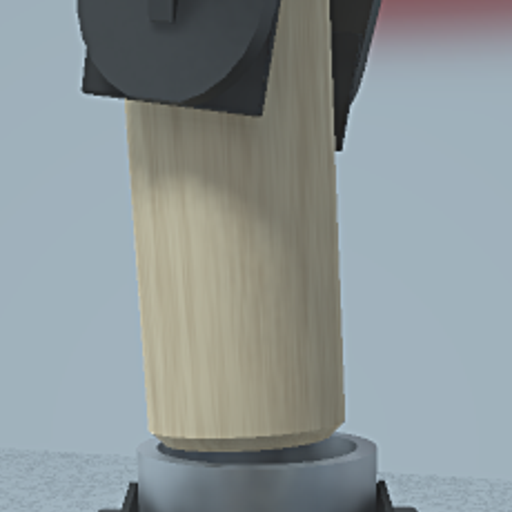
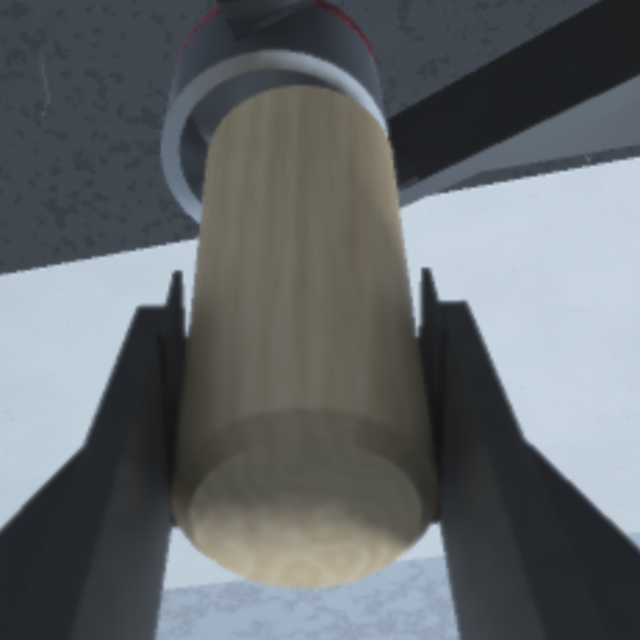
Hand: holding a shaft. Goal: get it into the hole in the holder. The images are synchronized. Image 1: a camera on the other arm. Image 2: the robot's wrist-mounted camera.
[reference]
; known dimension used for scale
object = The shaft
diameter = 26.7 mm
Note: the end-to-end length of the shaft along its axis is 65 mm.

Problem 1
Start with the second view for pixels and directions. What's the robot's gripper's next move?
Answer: Tilt the shaft's rear end 3° toward the camera, pivoting on its tip. Shift the shaft 3.6 mm left. Then guide it straight in.
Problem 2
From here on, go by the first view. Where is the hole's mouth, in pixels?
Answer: (257, 445)
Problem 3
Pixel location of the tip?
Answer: (248, 437)
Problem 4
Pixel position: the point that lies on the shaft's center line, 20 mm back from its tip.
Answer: (239, 289)
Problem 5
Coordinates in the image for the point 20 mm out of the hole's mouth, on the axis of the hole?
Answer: (256, 300)
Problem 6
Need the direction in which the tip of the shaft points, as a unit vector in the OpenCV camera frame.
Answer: [0.05, 0.99, 0.15]
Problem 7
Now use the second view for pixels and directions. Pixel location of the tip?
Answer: (299, 159)
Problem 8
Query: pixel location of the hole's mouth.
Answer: (275, 155)
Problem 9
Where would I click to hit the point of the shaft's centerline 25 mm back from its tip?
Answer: (301, 265)
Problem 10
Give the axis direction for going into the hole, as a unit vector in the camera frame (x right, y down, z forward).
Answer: [-0.01, -0.55, 0.83]
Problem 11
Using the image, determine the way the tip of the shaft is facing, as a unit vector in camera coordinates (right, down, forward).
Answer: [-0.02, -0.59, 0.80]
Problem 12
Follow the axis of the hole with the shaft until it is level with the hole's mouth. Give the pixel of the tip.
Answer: (299, 154)
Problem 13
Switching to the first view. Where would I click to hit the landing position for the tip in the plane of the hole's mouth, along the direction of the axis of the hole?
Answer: (248, 449)
